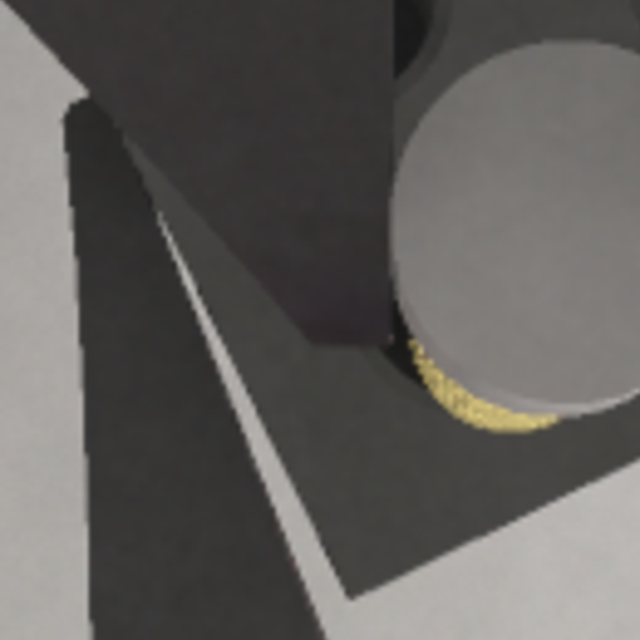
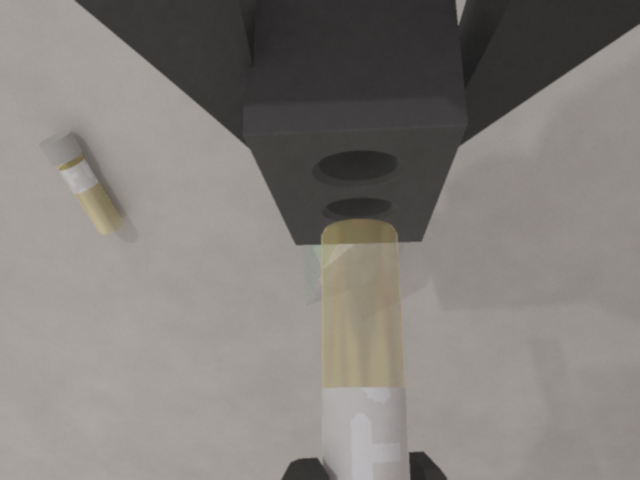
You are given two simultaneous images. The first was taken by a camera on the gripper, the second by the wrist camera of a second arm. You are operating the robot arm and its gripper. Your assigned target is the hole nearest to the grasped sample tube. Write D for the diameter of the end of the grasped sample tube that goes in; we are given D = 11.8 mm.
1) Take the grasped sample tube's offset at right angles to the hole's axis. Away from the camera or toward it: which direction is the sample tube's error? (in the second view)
Toward the camera.
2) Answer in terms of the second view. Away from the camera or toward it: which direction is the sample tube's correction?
Away from the camera.
